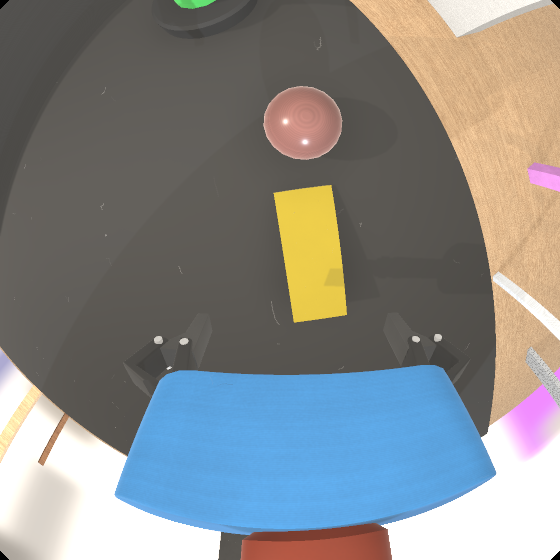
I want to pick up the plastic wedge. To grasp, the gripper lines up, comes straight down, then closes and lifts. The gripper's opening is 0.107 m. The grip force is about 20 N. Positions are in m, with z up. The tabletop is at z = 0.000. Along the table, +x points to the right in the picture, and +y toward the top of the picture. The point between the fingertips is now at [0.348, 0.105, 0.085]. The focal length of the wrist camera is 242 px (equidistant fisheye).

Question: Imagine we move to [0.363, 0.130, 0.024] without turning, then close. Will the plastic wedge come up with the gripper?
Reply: No

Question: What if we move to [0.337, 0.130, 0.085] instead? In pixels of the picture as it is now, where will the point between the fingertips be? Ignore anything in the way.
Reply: [279, 287]

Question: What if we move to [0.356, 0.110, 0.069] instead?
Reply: [311, 303]

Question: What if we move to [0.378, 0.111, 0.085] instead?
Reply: [350, 315]

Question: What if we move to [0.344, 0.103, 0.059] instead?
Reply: [290, 303]
